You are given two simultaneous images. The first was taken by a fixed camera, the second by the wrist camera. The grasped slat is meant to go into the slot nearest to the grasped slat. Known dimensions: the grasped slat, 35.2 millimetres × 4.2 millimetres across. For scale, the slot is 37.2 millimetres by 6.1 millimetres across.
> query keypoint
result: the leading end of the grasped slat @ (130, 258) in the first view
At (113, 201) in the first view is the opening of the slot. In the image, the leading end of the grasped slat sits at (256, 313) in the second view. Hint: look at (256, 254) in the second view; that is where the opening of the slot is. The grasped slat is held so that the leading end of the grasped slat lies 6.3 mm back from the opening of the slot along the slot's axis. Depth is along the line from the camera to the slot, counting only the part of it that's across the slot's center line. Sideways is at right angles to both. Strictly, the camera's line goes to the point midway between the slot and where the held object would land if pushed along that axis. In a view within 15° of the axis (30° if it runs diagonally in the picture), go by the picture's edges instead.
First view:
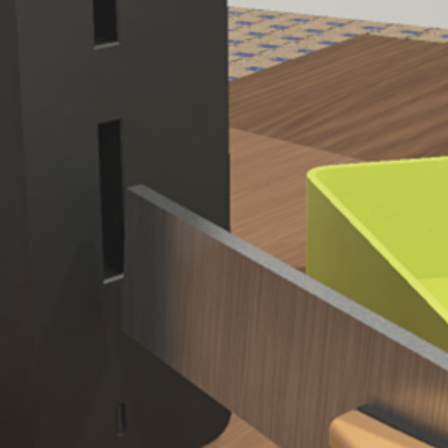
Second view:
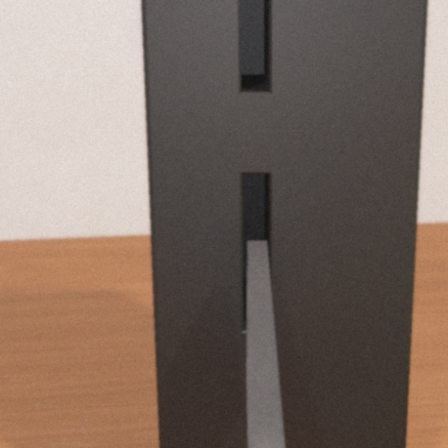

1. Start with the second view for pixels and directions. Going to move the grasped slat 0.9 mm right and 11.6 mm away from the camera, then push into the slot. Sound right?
No. That move goes the wrong way. Swing the grasped slat's back end 5° toward the camera, pivoting on its tip. Move the grasped slat 0.9 mm right and 11.6 mm toward the camera. Then push it straight in.
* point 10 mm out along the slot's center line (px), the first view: (140, 213)
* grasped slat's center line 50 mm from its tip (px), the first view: (290, 361)
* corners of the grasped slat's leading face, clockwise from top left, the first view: (126, 187), (141, 183), (135, 324), (121, 329)
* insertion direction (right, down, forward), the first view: [-0.56, -0.17, 0.81]
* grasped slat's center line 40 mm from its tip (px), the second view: (261, 416)
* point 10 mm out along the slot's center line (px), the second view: (257, 269)
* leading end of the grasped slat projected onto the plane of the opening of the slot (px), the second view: (255, 303)
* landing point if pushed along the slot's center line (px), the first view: (114, 249)
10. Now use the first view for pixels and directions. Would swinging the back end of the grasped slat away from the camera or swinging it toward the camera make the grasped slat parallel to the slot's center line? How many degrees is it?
toward, 3°
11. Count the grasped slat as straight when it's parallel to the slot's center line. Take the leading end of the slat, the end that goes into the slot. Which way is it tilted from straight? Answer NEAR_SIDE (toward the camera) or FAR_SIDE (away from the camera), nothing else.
NEAR_SIDE
